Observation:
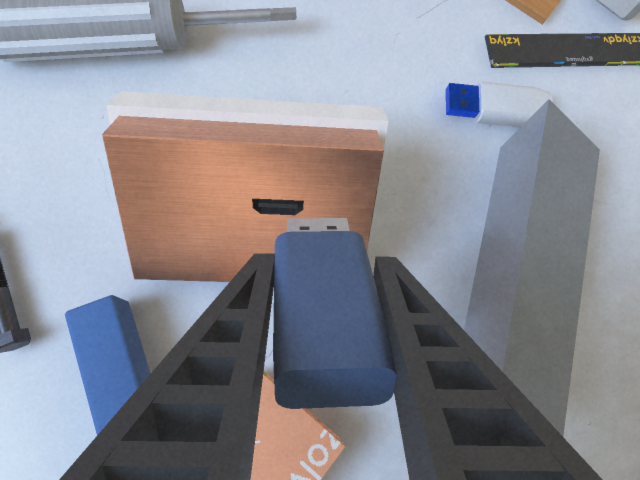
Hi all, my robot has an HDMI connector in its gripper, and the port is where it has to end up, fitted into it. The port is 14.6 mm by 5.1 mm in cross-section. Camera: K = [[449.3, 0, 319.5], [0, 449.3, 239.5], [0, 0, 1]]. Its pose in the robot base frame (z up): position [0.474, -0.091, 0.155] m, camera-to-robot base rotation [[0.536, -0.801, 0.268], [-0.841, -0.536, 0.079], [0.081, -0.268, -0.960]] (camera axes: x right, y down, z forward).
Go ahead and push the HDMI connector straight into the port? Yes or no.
No. Turn the HDMI connector 2° clockwise, as seen from its rear end. Move the HDMI connector 10.0 mm to the left and 8.6 mm further from the camera. Then guide it straight in.
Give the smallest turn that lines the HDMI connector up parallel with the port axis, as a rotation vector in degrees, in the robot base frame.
[-1, 0, -2]
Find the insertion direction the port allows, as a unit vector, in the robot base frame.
[0.66, 0.41, -0.63]
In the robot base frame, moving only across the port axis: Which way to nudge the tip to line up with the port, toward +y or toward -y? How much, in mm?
5.4 mm +y
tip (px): (316, 225)
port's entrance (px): (277, 207)
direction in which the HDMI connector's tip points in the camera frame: [-0.07, -0.59, 0.81]
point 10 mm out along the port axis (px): (276, 226)
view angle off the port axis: 32°
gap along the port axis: 22.0 mm
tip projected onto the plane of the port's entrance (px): (314, 181)
